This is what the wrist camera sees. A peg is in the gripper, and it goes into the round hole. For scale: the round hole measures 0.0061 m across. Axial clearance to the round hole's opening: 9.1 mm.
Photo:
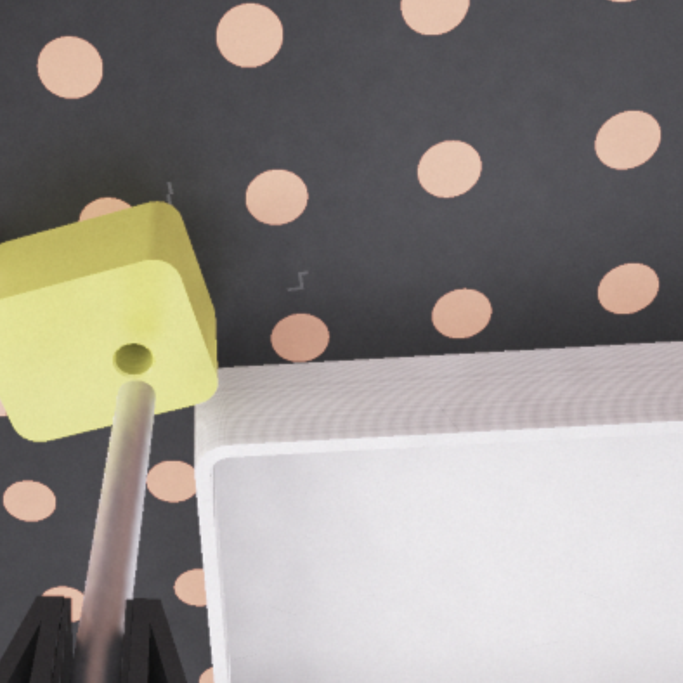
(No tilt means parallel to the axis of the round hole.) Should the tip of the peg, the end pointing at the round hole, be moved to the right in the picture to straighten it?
No

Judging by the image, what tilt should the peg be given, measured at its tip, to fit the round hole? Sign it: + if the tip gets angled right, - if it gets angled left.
-3°

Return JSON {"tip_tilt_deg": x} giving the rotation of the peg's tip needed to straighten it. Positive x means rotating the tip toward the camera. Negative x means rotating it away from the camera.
{"tip_tilt_deg": -3}

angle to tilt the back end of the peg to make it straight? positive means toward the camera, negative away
+3°

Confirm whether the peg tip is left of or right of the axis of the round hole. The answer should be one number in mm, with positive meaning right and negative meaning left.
0.9
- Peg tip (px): (137, 395)
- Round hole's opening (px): (134, 360)
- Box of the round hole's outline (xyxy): [114, 345, 153, 376]
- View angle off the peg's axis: 42 degrees
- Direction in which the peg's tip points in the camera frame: [0.06, -0.47, 0.88]
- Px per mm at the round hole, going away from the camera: 5.1
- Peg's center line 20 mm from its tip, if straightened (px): (129, 489)
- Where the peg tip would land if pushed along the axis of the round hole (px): (139, 359)
